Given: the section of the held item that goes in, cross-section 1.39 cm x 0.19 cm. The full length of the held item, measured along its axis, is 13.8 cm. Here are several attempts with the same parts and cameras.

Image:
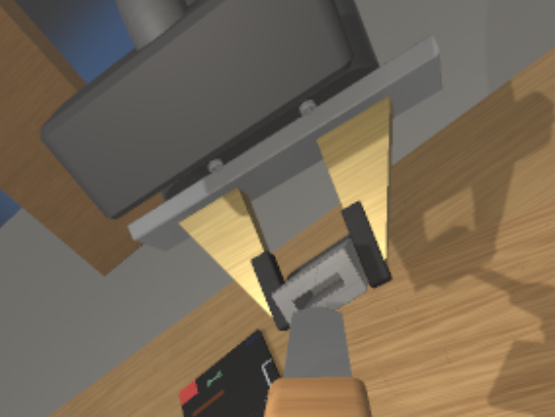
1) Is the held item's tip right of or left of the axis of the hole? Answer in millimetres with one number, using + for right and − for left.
0.7

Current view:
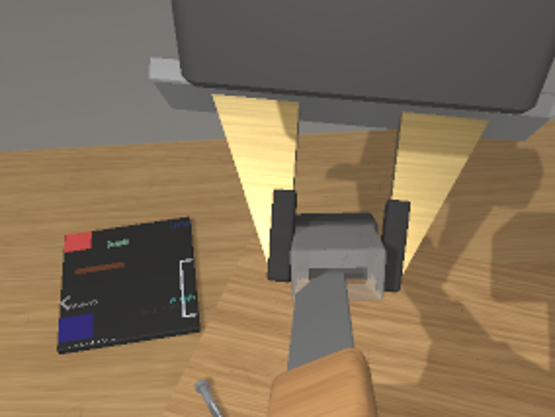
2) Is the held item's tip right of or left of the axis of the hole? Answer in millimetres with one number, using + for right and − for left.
-4.9

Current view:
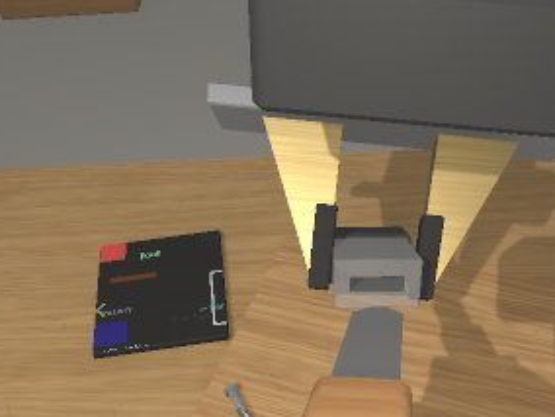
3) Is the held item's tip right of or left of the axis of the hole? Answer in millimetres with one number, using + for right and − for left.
-0.1

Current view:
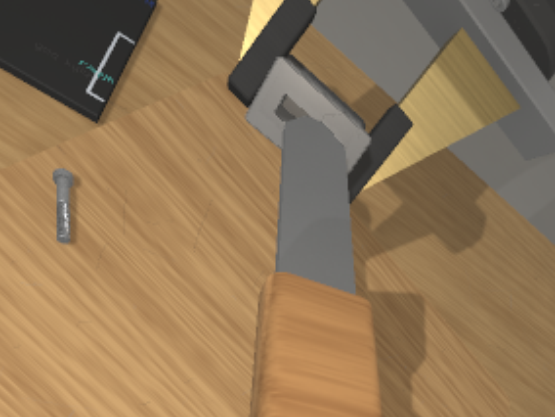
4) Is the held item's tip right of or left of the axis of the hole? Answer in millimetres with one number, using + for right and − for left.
1.3

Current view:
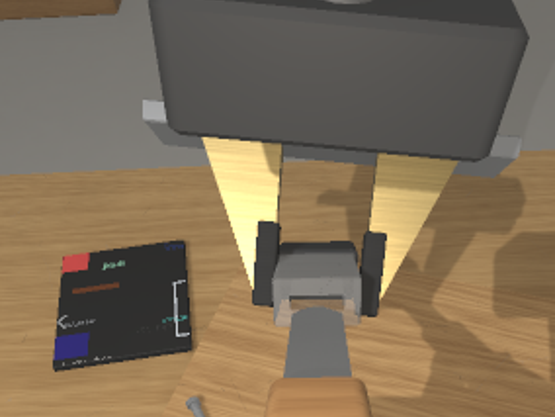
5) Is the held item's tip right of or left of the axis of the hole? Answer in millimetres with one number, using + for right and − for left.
0.0

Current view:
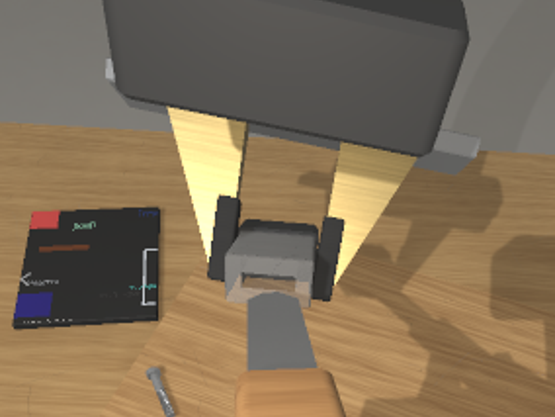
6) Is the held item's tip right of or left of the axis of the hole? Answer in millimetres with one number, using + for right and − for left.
1.8

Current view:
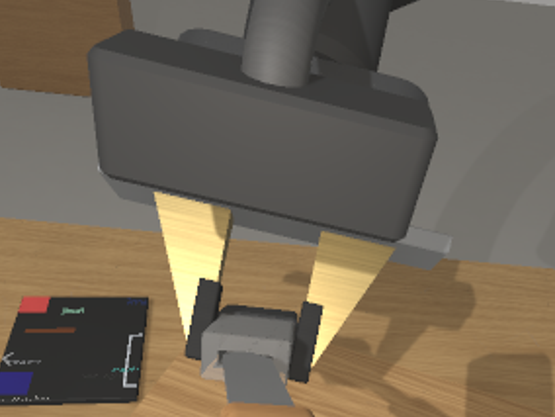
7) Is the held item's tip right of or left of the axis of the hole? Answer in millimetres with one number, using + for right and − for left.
0.2

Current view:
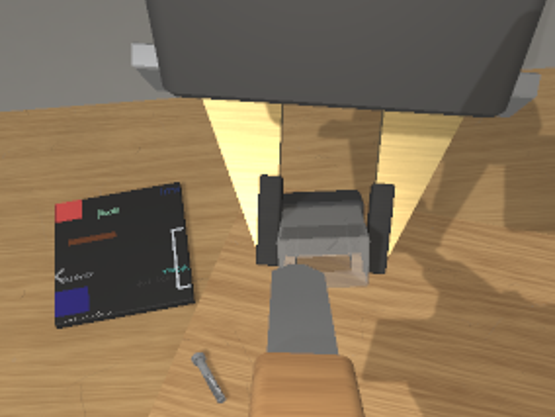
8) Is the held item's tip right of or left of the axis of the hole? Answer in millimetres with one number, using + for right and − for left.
-7.5
